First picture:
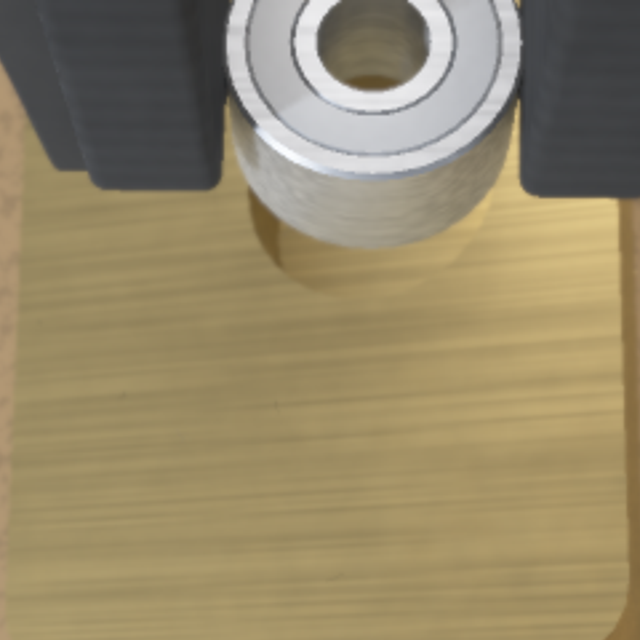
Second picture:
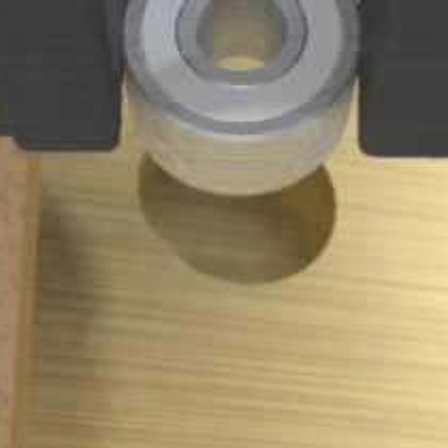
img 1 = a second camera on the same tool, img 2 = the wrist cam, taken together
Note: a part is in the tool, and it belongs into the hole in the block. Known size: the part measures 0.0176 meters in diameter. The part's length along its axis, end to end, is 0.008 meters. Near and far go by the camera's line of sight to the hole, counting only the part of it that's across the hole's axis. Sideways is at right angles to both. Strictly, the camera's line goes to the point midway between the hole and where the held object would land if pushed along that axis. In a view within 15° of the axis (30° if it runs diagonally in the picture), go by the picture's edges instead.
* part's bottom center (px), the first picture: (371, 121)
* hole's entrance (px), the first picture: (369, 178)
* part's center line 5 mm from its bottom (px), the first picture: (372, 73)
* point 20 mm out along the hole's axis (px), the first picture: (294, 19)
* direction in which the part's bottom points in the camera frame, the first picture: [0.01, 0.24, 0.97]
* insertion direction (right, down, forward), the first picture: [0.24, 0.17, 0.96]
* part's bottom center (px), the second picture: (239, 94)
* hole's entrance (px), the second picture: (238, 193)
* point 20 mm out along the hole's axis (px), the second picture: (305, 39)
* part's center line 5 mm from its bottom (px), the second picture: (240, 55)
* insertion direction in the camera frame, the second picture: [-0.22, 0.31, 0.93]
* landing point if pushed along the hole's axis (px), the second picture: (210, 171)
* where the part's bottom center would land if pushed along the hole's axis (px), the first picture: (405, 198)
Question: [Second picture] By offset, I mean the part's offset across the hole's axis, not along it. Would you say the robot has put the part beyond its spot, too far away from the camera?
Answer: Yes
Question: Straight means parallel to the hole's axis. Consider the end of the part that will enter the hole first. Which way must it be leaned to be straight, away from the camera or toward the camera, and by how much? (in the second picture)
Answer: Toward the camera, 8°
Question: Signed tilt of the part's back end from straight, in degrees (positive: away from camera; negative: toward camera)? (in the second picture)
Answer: -8°
